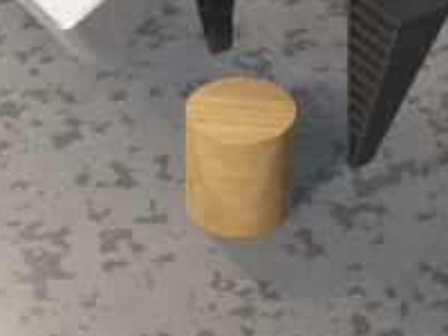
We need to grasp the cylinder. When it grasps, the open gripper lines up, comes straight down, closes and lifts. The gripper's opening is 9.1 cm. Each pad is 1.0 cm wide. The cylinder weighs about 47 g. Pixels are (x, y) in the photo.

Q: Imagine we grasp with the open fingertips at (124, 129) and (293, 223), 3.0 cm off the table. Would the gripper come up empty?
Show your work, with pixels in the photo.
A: Way in: clear.
The fingers overlap it by 2.0 cm from their tips.
They only catch its edge, so the first finger pushes it aside.
Answer: Yes.
